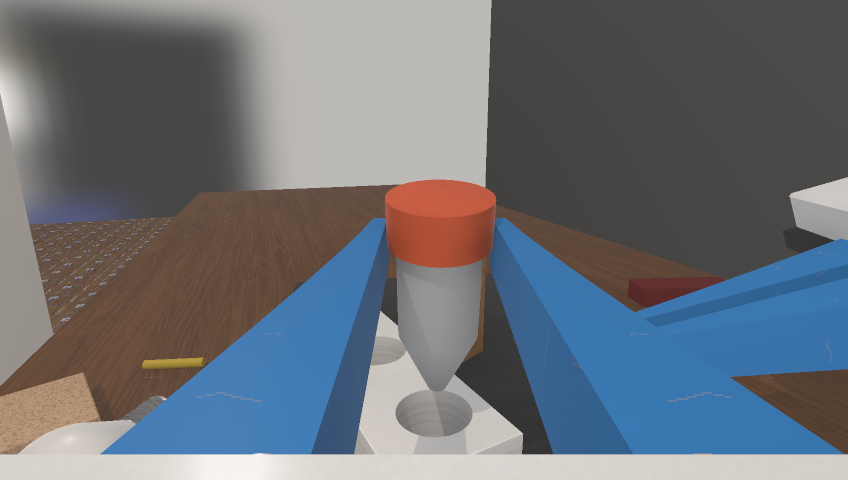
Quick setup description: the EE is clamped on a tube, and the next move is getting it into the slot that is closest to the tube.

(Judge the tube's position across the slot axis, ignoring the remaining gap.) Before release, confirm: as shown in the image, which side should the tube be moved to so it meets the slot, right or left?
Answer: Left
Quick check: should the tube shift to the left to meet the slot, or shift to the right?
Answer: It should shift to the left.
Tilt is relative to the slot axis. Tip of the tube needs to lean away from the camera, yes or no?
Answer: No
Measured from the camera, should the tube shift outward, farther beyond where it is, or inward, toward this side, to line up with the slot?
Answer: Outward
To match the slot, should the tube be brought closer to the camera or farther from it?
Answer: Farther
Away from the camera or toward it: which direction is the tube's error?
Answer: Toward the camera.
